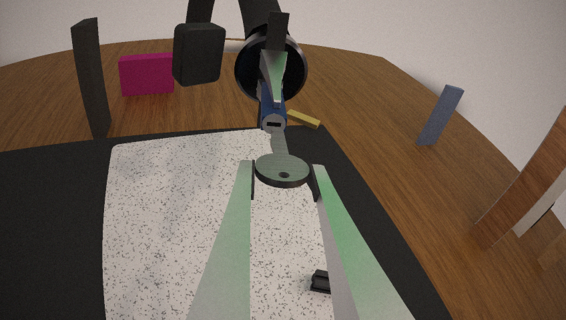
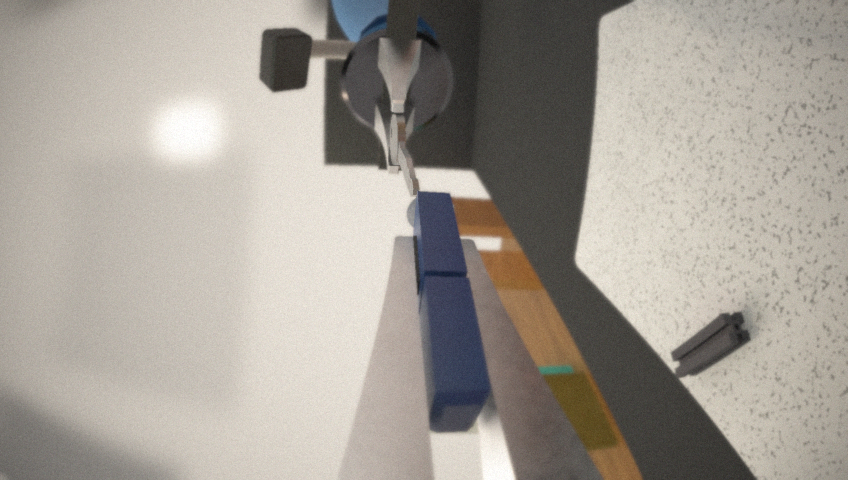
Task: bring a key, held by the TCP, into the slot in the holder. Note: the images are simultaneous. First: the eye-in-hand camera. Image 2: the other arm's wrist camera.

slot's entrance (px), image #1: (273, 124)
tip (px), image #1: (275, 129)
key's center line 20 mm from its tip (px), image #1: (278, 146)
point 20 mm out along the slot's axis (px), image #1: (275, 144)
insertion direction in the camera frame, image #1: [-0.07, -0.61, 0.79]
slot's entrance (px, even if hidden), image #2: (430, 213)
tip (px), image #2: (416, 191)
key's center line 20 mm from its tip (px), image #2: (405, 161)
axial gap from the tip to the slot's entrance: 11.4 mm
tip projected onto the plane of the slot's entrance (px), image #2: (418, 213)
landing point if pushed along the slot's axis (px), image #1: (274, 118)
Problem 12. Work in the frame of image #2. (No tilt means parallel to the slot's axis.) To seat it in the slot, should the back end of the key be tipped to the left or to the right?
right
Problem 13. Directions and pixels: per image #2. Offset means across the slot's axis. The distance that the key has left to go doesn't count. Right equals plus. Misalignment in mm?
-3.4 mm
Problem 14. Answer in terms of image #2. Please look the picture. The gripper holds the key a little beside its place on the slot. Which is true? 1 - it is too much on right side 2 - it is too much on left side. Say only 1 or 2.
2
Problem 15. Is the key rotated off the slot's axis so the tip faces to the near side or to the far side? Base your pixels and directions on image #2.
far side
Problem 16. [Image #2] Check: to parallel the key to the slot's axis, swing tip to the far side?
no
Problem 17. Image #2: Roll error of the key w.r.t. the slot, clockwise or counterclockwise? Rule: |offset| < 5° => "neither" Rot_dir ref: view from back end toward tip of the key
neither
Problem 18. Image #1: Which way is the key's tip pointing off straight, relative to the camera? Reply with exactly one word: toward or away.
away
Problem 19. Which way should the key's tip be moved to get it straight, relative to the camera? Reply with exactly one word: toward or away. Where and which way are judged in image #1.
toward
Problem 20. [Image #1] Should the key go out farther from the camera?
Yes
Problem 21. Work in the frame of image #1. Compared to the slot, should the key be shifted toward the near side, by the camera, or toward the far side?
Toward the far side, 3.4 mm.
